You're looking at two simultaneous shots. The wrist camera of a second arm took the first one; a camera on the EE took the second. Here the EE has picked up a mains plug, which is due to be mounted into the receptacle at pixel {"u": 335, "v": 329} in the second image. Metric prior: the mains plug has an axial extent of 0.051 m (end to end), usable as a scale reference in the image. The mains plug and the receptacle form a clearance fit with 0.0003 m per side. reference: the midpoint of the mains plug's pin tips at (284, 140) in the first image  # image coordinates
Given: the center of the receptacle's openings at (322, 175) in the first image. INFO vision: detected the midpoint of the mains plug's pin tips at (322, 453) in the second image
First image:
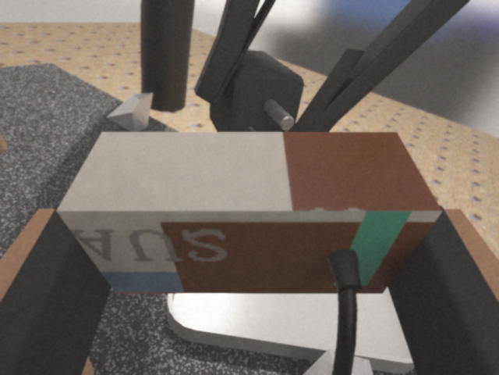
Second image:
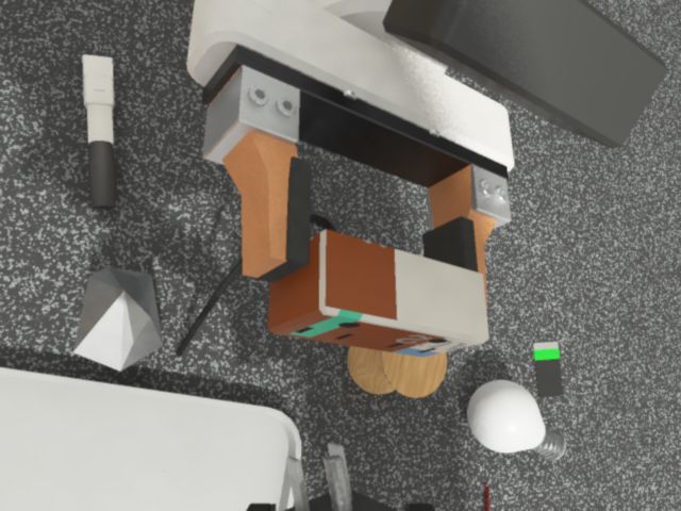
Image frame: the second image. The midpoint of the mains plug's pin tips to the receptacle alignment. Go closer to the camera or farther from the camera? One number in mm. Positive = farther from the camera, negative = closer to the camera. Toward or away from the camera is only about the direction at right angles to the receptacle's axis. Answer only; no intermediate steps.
-13.5

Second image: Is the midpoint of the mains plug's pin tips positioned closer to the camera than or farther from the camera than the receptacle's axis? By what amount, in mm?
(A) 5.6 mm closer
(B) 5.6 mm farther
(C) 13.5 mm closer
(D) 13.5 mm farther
D

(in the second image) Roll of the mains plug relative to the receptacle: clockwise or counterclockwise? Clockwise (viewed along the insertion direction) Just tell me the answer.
Counterclockwise

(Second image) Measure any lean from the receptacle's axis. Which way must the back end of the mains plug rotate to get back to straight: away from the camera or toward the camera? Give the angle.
Toward the camera, 17°

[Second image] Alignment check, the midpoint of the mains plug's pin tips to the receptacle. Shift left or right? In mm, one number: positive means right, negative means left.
3.1

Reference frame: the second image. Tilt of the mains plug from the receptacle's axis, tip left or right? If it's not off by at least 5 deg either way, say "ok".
Left

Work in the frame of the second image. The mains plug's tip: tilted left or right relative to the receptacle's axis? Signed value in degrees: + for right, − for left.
-11
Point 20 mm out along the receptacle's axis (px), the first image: (309, 124)
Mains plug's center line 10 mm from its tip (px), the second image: (329, 492)
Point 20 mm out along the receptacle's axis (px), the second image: (335, 409)
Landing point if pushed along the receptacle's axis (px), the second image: (323, 341)
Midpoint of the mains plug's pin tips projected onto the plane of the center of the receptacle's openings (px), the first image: (293, 211)

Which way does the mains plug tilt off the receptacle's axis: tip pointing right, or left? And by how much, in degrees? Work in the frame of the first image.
Right, 20 deg

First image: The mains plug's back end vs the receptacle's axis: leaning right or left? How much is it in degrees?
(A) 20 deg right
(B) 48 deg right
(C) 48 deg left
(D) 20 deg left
D
